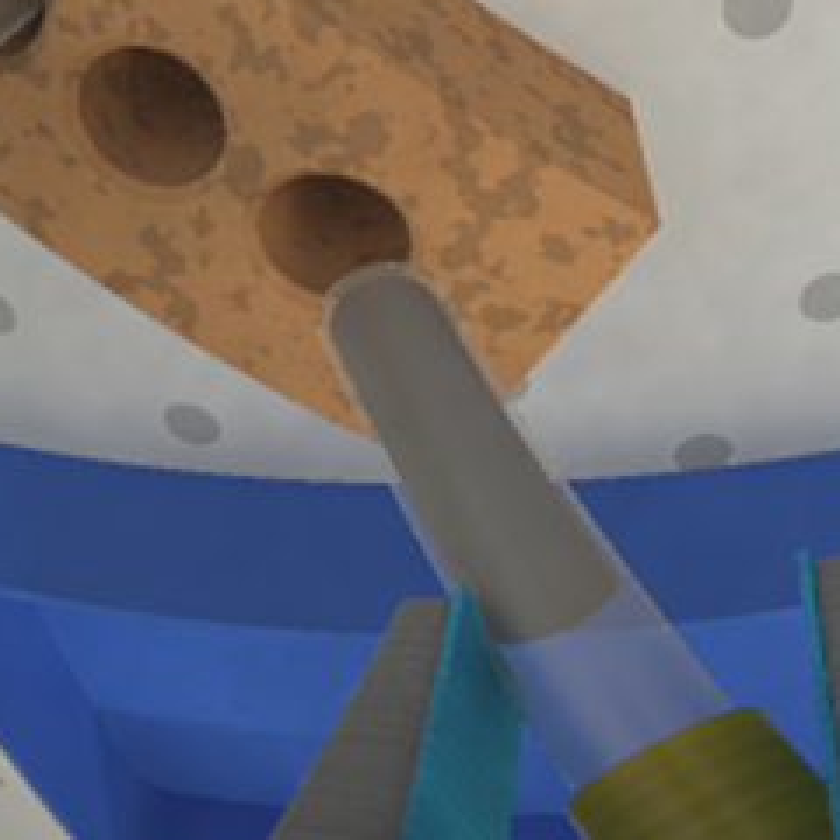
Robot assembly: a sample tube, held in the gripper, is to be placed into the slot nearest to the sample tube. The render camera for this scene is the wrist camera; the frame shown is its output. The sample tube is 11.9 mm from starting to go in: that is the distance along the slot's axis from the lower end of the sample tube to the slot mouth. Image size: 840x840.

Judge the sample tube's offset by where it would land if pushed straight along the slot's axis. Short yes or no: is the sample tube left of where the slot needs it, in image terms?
No
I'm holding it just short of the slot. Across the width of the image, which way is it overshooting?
To the right.
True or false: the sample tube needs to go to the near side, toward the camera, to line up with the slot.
False
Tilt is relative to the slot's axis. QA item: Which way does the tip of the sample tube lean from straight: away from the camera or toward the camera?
The tip leans 5° toward the camera.
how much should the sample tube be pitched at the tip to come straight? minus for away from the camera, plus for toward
-5°
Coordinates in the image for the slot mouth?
(332, 245)
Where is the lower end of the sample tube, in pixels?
(377, 305)
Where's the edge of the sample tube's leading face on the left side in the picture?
(320, 309)
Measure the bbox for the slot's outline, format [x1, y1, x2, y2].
[255, 179, 410, 307]
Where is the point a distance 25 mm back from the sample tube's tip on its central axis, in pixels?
(499, 522)
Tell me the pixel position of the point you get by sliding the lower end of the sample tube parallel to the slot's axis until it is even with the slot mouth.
(389, 236)
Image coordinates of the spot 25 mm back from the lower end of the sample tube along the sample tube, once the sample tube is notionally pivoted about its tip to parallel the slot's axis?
(346, 502)
